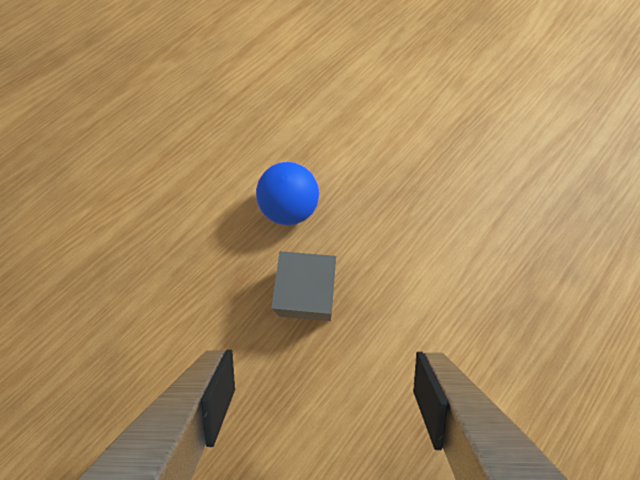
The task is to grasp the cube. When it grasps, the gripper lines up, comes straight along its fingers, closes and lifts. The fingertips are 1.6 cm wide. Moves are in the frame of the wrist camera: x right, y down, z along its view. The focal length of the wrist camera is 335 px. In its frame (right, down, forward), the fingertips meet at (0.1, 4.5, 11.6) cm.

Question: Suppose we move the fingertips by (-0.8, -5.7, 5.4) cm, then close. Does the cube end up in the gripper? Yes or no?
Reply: No

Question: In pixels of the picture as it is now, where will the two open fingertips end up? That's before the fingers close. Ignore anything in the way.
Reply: (246, 215) and (368, 215)
